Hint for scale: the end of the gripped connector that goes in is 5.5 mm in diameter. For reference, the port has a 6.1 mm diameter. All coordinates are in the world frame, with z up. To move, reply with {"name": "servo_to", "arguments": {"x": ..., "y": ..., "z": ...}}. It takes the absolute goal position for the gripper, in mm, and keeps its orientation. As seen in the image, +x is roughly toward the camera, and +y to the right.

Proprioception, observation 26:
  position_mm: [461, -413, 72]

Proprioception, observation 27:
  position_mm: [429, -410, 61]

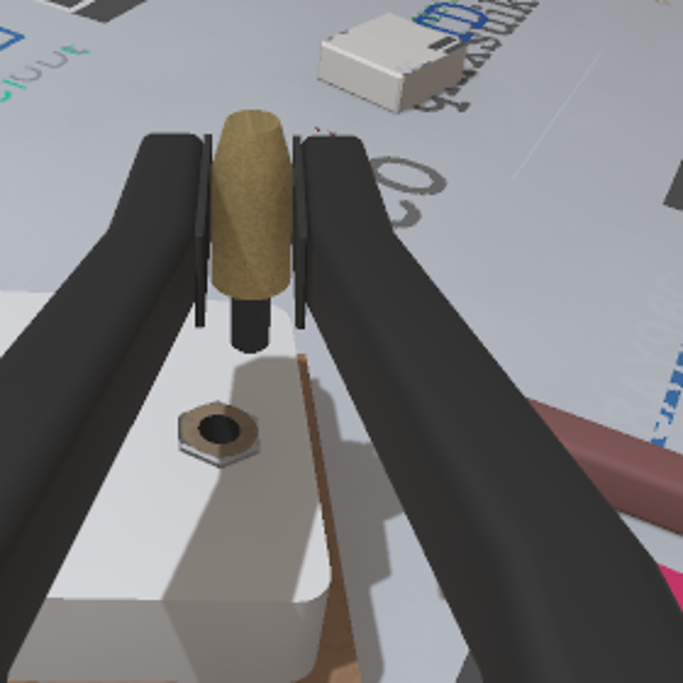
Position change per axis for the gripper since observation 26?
[-32, 3, -11]
